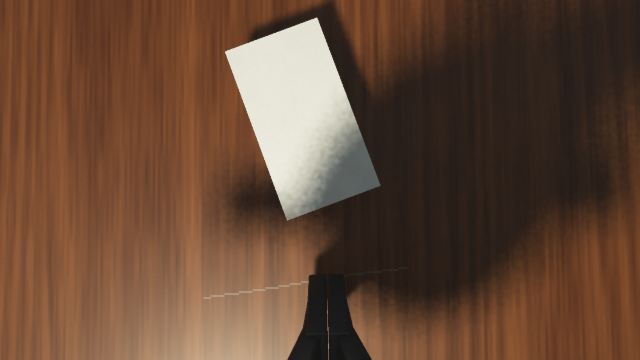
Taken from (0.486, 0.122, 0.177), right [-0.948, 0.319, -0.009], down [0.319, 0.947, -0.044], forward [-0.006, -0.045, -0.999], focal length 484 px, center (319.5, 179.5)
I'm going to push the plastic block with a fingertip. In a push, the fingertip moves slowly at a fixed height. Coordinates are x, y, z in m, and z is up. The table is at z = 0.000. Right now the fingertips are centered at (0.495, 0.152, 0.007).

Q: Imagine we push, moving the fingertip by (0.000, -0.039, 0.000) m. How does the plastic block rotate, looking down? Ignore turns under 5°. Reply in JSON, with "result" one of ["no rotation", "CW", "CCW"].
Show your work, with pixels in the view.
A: The push goes from (326, 291) to (291, 186).
In the view, it goes mostly up.
The center of mass is at (303, 124).
The push's line passes left of the center of mass.
Pushing up, left of the center of mass, turns it clockwise.
Answer: {"result": "CW"}

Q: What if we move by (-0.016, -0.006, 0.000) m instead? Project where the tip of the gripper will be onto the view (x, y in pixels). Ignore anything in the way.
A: (364, 259)

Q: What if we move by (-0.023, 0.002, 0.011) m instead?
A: (394, 282)
